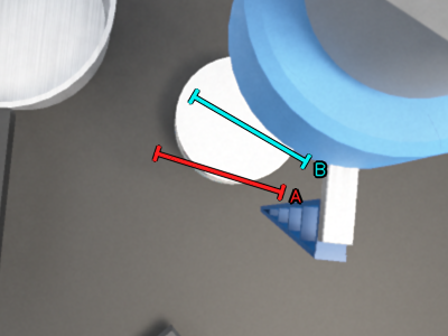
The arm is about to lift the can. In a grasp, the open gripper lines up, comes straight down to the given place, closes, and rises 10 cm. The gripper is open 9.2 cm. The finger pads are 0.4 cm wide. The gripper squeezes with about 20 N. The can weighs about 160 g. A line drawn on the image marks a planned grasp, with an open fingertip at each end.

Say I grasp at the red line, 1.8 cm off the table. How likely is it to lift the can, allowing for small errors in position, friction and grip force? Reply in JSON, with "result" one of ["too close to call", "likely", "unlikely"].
{"result": "unlikely"}
